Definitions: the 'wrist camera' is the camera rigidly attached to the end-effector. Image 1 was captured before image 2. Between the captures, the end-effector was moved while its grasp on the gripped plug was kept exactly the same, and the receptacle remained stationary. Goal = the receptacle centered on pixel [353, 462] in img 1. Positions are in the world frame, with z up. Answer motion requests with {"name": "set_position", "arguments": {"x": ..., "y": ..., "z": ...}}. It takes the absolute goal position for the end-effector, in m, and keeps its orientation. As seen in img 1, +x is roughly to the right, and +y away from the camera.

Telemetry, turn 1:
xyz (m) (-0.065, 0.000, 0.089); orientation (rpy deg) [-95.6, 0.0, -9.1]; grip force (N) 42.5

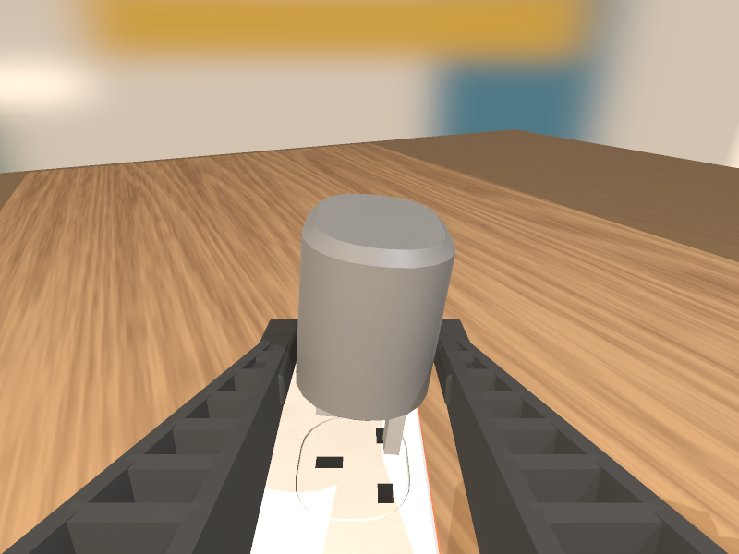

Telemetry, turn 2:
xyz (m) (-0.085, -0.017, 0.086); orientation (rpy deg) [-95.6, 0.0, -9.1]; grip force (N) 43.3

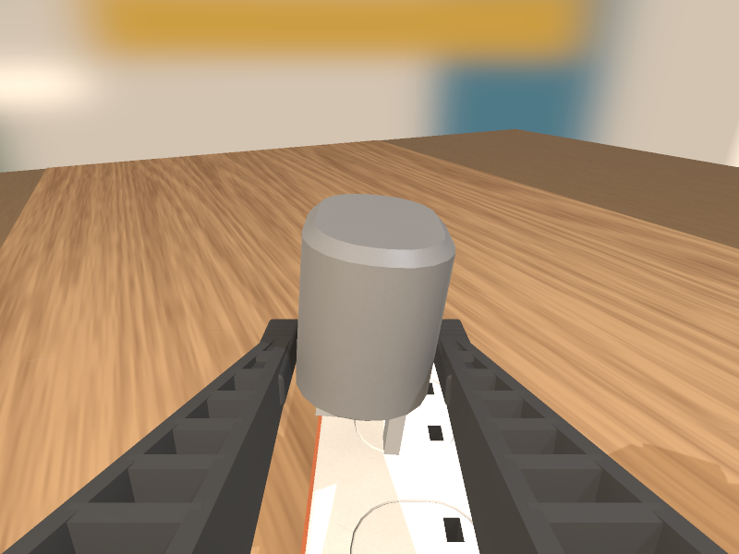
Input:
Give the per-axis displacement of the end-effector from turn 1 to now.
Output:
(-0.020, -0.017, -0.003)

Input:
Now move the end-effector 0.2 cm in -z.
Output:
{"name": "set_position", "arguments": {"x": -0.085, "y": -0.017, "z": 0.084}}
